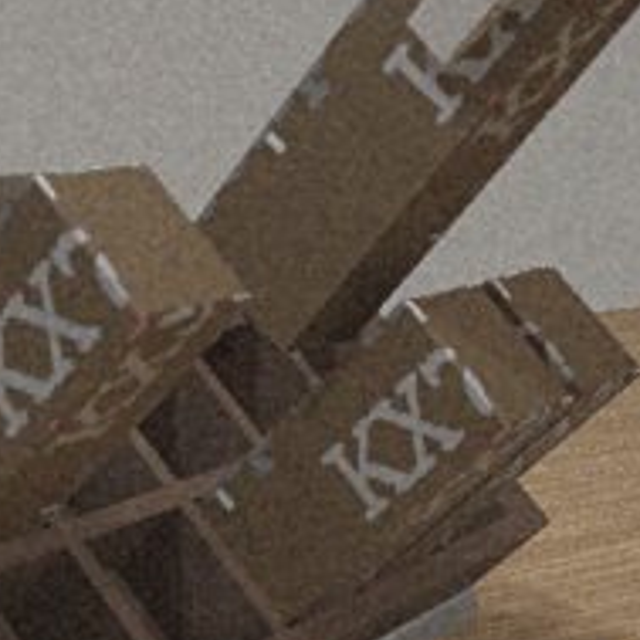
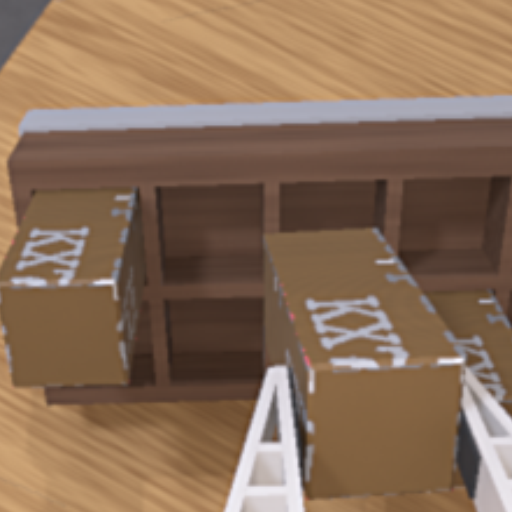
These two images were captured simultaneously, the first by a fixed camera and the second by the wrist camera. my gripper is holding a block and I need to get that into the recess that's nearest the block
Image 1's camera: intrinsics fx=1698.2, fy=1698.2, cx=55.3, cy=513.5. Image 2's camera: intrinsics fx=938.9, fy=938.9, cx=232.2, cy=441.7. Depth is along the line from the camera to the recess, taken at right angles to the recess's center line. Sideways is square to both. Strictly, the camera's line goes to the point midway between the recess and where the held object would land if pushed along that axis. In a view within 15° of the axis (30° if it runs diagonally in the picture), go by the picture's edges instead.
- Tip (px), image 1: (265, 296)
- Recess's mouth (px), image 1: (175, 408)
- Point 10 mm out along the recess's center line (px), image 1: (206, 375)
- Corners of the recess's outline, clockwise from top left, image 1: (86, 360), (173, 340), (261, 453), (178, 482)
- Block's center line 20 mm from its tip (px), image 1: (332, 212)
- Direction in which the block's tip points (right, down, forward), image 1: [-0.53, 0.67, 0.53]
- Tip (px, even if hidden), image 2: (318, 284)
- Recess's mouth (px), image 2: (331, 232)
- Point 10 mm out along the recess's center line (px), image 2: (335, 246)
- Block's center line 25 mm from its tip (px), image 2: (335, 320)
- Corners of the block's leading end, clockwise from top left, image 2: (266, 236), (371, 230), (367, 329), (268, 334)
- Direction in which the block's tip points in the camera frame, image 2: [-0.07, -0.49, 0.87]
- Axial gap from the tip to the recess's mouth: 34 mm
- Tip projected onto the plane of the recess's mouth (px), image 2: (308, 232)
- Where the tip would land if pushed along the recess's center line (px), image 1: (156, 412)
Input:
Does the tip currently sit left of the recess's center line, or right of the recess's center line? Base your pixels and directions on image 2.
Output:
Left
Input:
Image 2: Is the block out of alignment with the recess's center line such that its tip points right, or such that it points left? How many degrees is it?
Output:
5 deg left
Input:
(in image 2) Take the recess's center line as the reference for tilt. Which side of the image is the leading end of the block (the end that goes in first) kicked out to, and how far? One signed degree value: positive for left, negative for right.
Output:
5°
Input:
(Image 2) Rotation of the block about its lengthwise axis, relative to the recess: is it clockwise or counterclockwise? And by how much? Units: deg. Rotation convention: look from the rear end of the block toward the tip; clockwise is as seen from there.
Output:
0 deg
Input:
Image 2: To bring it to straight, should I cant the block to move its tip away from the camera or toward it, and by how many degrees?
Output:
Tip toward the camera, 4°
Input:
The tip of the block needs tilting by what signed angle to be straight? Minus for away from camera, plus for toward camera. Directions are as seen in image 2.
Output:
+4°
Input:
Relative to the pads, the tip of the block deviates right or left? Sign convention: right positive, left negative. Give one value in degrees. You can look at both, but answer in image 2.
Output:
-4
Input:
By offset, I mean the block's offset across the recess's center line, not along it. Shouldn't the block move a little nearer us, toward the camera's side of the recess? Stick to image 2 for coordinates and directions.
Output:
No
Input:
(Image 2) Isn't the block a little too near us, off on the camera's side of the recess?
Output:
Yes
